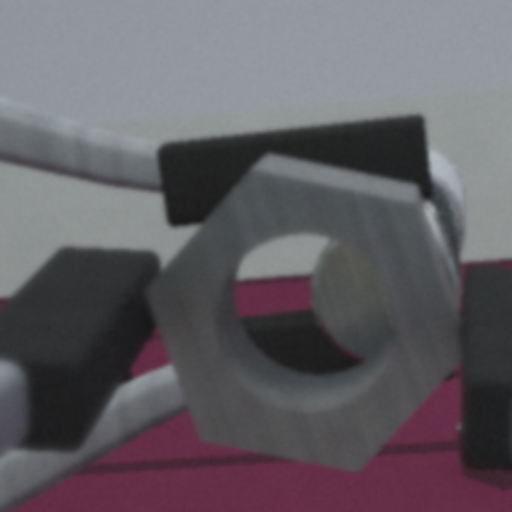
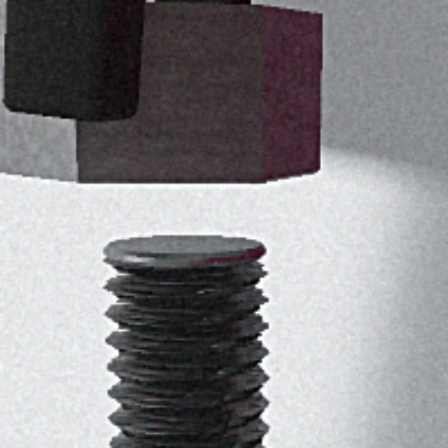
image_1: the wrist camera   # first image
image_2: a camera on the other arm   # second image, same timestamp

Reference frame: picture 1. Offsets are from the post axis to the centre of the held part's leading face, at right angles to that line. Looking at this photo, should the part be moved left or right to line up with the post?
It should be moved right.

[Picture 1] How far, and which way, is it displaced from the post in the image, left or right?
6.4 mm left

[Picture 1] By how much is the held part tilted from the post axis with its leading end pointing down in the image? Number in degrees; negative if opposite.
-0.7

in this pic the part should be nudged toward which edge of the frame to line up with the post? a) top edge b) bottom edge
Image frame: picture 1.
b

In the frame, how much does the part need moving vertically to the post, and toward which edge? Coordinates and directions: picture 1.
1.2 mm, toward the bottom edge
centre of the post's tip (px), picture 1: [385, 294]
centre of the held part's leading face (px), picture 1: [318, 295]
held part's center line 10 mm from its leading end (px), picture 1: [309, 315]
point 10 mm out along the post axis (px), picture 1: [381, 312]
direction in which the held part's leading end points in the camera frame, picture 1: [-0.03, -0.20, 0.98]
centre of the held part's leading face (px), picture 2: [156, 173]
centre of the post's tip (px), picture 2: [185, 243]
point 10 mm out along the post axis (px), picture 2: [182, 133]
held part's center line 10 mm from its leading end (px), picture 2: [154, 53]
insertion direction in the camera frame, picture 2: [-0.01, 0.95, 0.32]
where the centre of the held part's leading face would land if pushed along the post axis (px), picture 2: [158, 251]
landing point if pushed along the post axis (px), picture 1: [324, 283]
